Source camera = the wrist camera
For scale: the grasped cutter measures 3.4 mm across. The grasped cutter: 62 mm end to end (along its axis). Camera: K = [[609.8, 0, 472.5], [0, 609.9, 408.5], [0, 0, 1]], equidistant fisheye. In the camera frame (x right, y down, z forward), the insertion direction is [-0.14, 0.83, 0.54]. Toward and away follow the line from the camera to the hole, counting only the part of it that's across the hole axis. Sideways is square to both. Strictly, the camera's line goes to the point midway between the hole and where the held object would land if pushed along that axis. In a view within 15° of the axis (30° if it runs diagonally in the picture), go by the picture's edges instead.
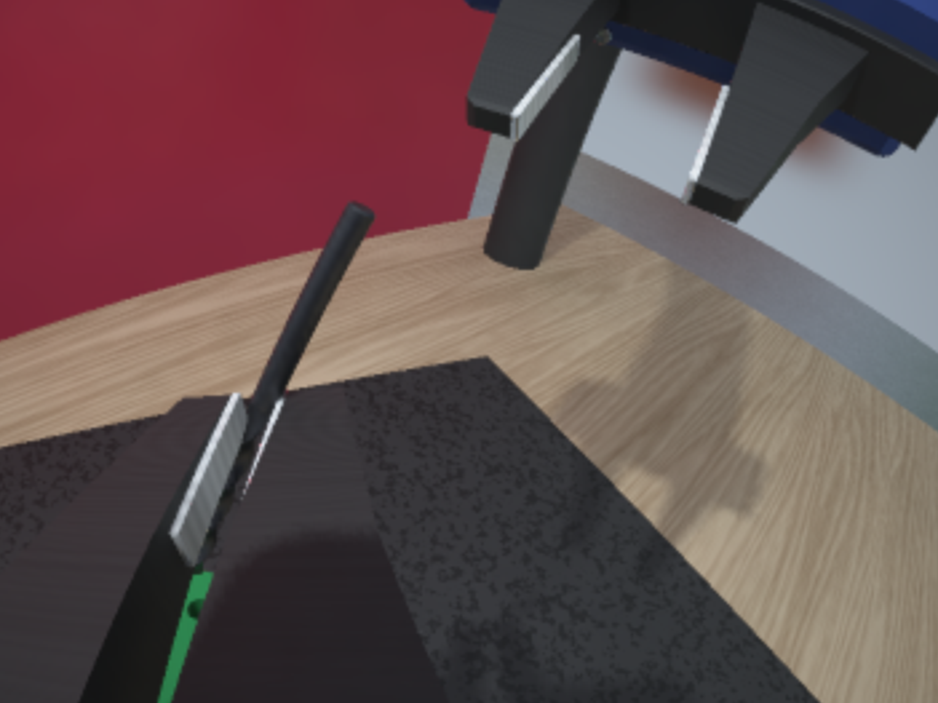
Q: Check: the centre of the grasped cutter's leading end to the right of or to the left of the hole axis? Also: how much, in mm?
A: 0 mm
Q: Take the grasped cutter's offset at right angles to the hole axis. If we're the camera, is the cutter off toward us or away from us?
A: away from us
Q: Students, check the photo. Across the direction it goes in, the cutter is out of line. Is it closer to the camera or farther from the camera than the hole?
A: Farther
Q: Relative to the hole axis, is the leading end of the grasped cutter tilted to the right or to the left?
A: Left
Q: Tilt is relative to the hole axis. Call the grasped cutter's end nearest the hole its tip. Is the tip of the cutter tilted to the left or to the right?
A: The tip is tilted to the left.
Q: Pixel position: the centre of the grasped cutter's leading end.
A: (192, 571)
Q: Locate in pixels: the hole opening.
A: (199, 609)
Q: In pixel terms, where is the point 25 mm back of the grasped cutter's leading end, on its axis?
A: (239, 457)
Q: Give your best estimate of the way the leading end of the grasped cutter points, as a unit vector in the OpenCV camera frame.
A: [-0.52, 0.76, 0.40]
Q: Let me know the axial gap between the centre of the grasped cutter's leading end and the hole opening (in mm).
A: 8
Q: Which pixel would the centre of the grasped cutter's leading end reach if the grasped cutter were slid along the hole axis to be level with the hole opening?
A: (200, 603)
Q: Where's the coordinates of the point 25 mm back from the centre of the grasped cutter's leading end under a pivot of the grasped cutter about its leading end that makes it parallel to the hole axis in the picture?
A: (164, 443)
